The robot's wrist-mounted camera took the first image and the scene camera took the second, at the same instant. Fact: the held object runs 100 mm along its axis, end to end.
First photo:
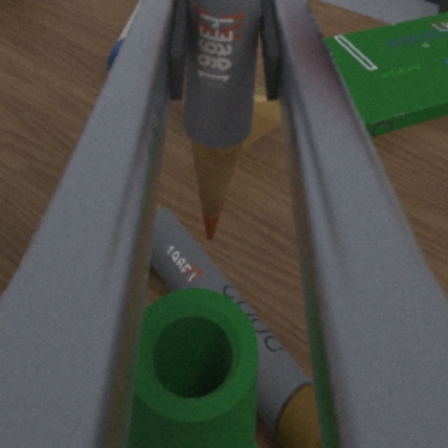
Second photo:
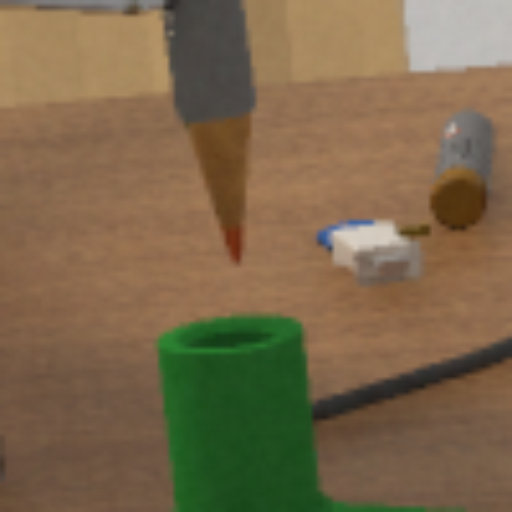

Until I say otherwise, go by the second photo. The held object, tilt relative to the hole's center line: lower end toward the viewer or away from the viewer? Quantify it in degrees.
2° away

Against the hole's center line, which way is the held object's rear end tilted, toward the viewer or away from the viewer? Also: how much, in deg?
2° toward

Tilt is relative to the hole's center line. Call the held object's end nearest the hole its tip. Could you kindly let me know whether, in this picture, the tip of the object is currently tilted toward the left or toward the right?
The tip is tilted toward the right.

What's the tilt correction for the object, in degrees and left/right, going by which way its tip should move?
2° left

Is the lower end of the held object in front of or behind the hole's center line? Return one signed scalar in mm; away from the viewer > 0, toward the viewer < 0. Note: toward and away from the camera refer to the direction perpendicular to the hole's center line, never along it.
-11
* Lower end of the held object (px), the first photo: [209, 237]
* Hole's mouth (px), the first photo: [192, 348]
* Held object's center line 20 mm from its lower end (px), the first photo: [215, 149]
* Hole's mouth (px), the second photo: [229, 334]
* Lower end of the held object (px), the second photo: [237, 263]
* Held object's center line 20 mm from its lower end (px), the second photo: [221, 144]
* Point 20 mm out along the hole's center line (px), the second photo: [217, 217]
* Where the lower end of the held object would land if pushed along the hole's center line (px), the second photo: [246, 348]
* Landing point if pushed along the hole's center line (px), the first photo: [208, 296]
